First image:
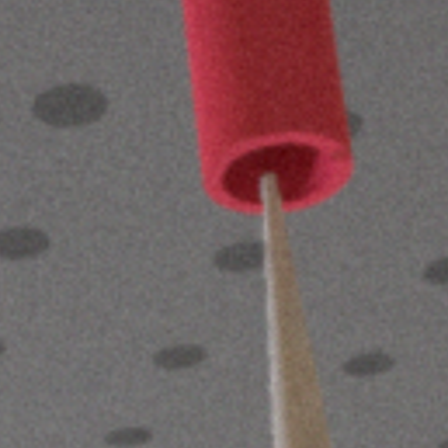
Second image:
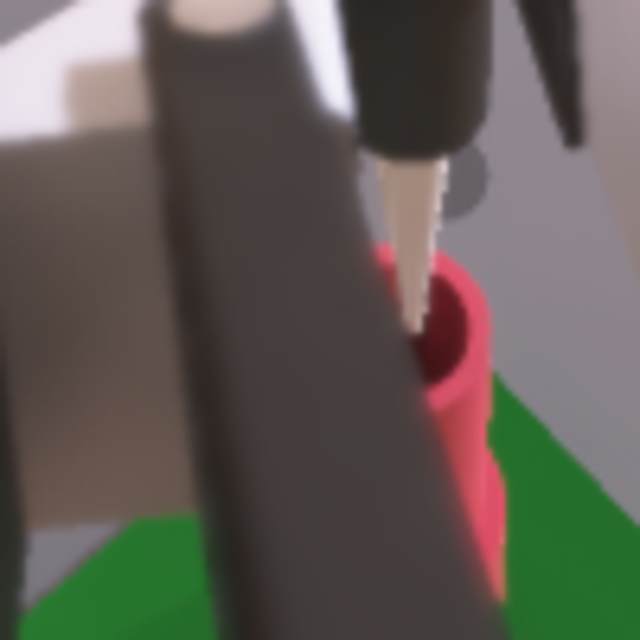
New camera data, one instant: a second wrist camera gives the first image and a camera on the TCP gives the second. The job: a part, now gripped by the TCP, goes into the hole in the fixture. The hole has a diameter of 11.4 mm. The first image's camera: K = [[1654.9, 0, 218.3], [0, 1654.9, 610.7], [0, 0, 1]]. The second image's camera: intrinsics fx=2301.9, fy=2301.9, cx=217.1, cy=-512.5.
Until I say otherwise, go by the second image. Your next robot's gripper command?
It's lined up and straight, so slide it straight in.
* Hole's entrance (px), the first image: (278, 175)
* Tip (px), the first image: (268, 177)
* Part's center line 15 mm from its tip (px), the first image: (286, 315)
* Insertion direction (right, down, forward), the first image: [-0.10, -0.96, 0.28]
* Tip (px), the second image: (413, 325)
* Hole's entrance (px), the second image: (402, 327)
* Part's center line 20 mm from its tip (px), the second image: (412, 214)
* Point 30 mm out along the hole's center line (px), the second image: (397, 154)
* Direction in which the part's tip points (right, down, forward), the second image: [0.07, 0.69, 0.72]
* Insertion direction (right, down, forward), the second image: [0.07, 0.69, 0.72]
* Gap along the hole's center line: 0.2 mm
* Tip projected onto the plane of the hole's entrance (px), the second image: (413, 325)
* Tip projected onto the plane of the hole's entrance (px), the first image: (268, 176)
